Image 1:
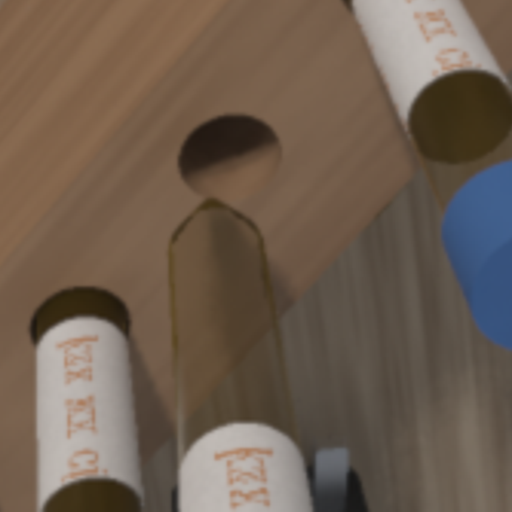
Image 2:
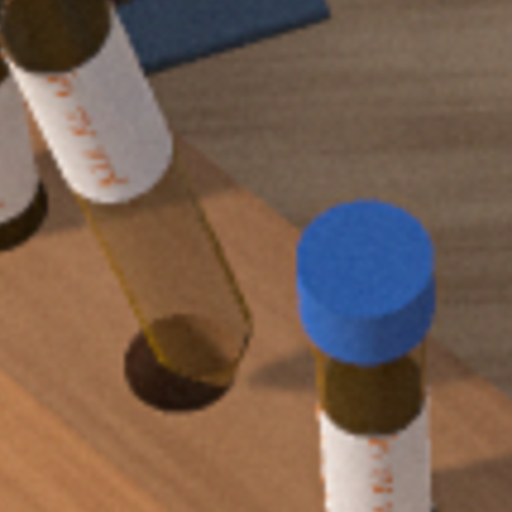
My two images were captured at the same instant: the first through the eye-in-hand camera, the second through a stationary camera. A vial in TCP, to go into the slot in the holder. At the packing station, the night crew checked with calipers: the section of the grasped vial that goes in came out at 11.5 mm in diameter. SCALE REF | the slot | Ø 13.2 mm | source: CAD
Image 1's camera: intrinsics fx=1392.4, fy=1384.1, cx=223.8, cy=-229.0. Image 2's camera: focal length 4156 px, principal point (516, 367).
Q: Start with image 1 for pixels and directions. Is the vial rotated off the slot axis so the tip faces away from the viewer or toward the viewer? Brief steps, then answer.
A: If it were straight, the vial would be seen about 39° from end-on
It's seen about 30° from end-on
Its back end leans 39 - 30 = 9° toward the viewer, so its tip points away from the viewer
=> Away
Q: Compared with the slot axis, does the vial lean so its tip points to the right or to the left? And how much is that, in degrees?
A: 2° right
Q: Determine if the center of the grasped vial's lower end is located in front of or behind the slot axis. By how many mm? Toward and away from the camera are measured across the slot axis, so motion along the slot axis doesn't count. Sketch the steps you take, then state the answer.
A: Image 1: tip at (211, 207), slot at (230, 158)
Image 2: tip at (222, 374), slot at (181, 363)
Let g be the gap along the axis, d the offset away from image 1's camera, and s the offset to the right in image 1
s ≈ -3.6 mm
In image 1 it looks 5.3 mm out along the axis: 0.61 g + 0.79 d + 0.01 s = 5.3
In image 2 it looks 4.4 mm across the axis (right is positive): 1.0 d + 0.05 s = 4.4
Solving: g = 2.8 mm, d = 4.6 mm
=> 4.6 mm behind
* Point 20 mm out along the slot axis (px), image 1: (255, 266)
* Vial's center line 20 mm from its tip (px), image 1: (221, 299)
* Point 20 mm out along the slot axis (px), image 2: (168, 267)
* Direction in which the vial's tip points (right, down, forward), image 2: [0.16, 0.47, 0.87]
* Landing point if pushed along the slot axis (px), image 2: (224, 387)
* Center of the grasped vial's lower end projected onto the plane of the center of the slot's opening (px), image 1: (208, 193)
